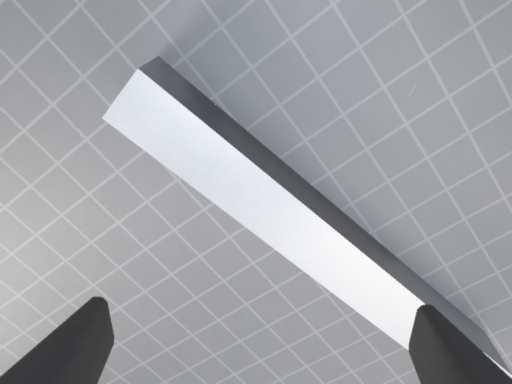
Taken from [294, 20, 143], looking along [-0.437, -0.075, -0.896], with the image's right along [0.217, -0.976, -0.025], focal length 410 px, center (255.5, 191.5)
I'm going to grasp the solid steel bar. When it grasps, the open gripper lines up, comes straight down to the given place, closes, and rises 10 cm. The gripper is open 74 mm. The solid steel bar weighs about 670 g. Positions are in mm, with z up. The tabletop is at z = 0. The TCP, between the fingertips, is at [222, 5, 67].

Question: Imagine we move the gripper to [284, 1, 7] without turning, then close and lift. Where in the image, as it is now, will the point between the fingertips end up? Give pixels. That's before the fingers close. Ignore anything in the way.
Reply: [317, 41]

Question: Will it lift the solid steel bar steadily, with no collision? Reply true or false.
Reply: false

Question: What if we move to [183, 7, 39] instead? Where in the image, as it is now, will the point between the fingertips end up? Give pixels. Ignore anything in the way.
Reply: [229, 348]

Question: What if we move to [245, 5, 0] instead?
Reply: [277, 145]

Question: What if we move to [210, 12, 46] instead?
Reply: [229, 299]

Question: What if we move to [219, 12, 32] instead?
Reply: [238, 249]

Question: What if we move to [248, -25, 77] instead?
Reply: [430, 293]

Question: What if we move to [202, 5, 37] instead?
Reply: [248, 302]

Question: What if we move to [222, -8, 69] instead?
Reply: [311, 340]
